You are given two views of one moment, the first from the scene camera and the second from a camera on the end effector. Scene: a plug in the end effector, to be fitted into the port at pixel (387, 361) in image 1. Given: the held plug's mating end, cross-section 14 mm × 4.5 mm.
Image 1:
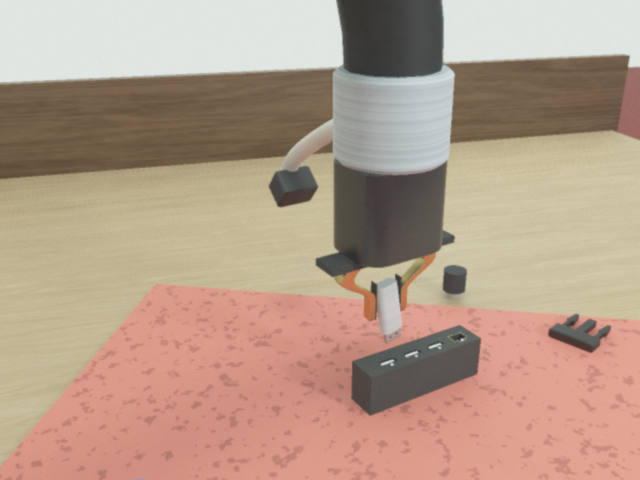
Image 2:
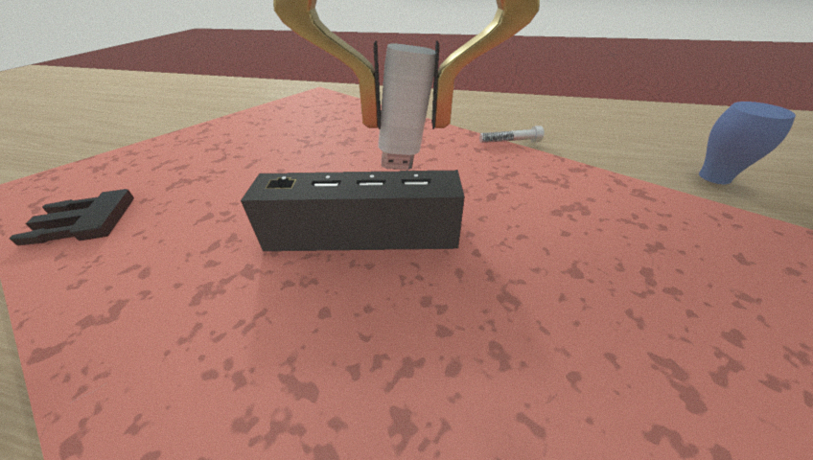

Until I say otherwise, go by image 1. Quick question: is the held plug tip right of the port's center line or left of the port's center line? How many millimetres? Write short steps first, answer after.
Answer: Lower end at (392, 338), port at (387, 361)
Gap along the axis ≈ 12.3 mm
Pushed straight in, it lands at (391, 353)
Its miss has a component of 3.5 px right
Scale that way ≈ 1.37 px/mm
Offset = 3.5 / 1.37 = 2.6 mm
So: right, 2.6 mm

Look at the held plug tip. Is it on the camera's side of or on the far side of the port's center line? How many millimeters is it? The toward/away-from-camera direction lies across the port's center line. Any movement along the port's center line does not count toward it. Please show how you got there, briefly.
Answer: Image 1: lower end at (392, 338), port at (387, 361)
Image 2: lower end at (396, 167), port at (416, 181)
Let g be the gap along the axis, d the offset away from image 1's camera, and s the offset to the right in image 1
s ≈ 2.6 mm
In image 1 it looks 16.4 mm out along the axis: 0.84 g + 0.54 d = 16.4
In image 2 it looks 6.5 mm out along the axis: 0.85 g - 0.42 d + 0.31 s = 6.5
Solving: g = 12.3 mm, d = 11.3 mm
So: far side, 11.3 mm

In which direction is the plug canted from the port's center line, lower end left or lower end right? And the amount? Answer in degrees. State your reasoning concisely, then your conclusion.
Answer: Lower end at (392, 338)
30 mm back along its center line: (387, 304)
If it were straight, that would be at (393, 302)
The difference has a component of 5.9 px left
At about 1.4 px/mm, that's 5.9 / 1.4 = 4.2 mm
Its rear end leans asin(4.2 / 30) = 8° that way, so its lower end points right
So: right, 8°

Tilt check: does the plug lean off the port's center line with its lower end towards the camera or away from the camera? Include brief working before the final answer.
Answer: Lower end at (392, 338)
30 mm back along its center line: (387, 304)
If it were straight, that would be at (393, 302)
The difference has a component of 1.4 px towards the camera
At about 0.65 px/mm, that's 1.4 / 0.65 = 2.2 mm
Its rear end leans asin(2.2 / 30) = 4° that way, so its lower end points away from the camera
So: away
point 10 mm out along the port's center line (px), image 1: (388, 349)
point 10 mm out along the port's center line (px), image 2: (416, 163)
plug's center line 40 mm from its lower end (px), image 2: (409, 71)
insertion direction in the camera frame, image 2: [0.02, 0.76, 0.65]
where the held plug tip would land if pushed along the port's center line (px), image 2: (397, 190)
